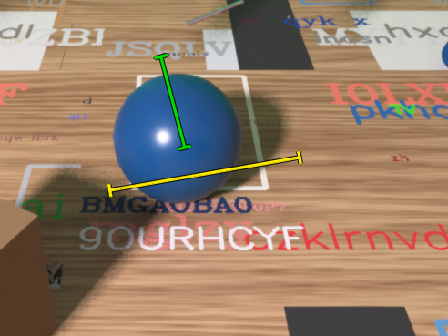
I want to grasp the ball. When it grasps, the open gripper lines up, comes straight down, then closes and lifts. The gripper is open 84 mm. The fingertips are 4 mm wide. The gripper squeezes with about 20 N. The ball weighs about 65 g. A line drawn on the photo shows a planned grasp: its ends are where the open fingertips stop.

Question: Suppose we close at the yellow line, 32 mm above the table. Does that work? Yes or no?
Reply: No
